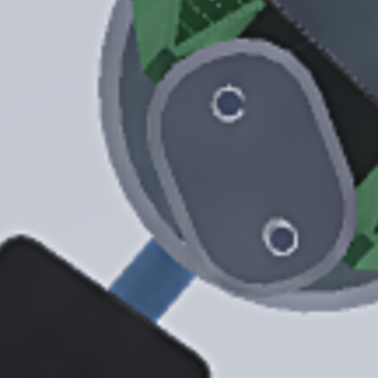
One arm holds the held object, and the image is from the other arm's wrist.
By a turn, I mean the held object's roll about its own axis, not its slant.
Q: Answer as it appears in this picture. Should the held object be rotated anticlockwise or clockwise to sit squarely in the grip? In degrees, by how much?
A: Anticlockwise, 26°
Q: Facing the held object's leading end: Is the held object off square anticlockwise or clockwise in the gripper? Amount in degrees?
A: Clockwise, 26°
